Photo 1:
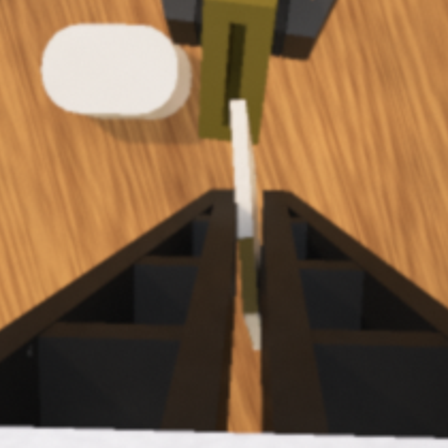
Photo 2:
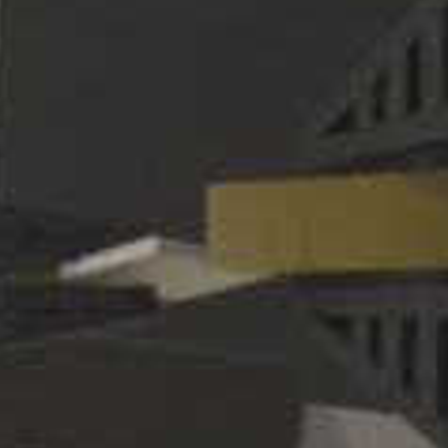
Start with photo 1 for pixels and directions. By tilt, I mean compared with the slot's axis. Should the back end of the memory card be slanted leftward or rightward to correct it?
It should be slanted leftward.
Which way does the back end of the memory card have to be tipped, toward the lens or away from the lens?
Toward the lens
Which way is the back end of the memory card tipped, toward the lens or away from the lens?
Away from the lens
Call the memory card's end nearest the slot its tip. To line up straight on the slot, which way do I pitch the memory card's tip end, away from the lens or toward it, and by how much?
Away from the lens, 13°
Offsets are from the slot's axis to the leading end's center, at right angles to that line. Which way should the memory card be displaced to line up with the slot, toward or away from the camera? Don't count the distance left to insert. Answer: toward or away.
toward
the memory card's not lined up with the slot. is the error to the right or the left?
to the right
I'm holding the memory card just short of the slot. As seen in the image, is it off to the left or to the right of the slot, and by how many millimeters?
To the right, 2.9 mm
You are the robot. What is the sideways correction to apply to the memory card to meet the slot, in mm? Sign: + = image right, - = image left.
-2.9 mm
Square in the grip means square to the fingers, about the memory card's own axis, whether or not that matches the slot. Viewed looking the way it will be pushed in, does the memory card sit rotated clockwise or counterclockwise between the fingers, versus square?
counterclockwise
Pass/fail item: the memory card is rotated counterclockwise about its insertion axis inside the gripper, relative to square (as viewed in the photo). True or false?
True
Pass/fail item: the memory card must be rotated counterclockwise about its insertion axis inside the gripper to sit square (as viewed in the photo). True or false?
False
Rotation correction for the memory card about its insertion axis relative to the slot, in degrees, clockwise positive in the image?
+8
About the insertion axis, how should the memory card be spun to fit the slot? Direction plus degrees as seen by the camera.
CW 8°
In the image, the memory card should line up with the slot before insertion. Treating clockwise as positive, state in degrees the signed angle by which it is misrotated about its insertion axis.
-8°
